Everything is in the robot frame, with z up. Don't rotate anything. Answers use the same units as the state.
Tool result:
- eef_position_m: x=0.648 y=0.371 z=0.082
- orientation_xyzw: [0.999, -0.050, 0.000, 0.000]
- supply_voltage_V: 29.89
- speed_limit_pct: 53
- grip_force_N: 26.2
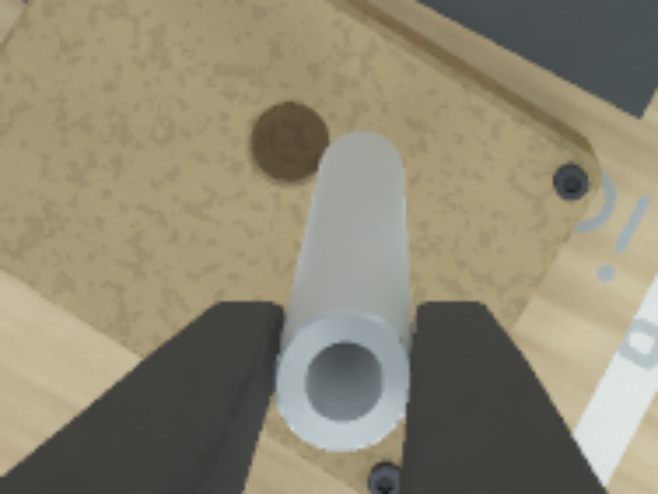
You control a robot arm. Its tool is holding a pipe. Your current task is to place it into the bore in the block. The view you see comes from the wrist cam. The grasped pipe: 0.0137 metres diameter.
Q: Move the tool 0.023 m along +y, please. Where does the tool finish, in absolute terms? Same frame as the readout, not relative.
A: x=0.648 y=0.394 z=0.082
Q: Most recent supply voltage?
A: 29.89 V
